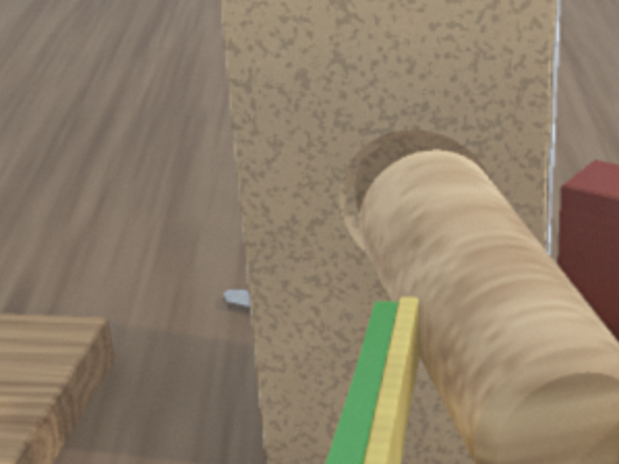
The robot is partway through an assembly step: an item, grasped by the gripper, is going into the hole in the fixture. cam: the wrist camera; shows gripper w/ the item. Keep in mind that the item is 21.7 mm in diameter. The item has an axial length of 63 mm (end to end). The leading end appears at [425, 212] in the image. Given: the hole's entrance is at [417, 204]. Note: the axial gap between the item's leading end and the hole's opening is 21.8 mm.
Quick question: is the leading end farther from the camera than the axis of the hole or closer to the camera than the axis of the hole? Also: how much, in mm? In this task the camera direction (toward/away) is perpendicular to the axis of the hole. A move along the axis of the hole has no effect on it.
9 mm closer
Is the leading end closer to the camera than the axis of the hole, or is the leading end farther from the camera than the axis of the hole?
Closer
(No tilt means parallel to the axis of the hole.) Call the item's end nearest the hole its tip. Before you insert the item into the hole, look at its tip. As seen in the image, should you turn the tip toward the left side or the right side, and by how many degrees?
The right side, 20.8 degrees
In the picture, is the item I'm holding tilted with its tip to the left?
Yes
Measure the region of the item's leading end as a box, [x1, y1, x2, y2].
[369, 158, 480, 263]
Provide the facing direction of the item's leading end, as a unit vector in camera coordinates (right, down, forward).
[-0.32, -0.49, 0.81]
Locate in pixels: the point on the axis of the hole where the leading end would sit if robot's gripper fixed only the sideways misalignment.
[401, 261]
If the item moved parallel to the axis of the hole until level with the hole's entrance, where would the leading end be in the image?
[440, 157]
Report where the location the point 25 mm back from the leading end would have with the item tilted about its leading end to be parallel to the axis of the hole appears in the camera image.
[404, 289]
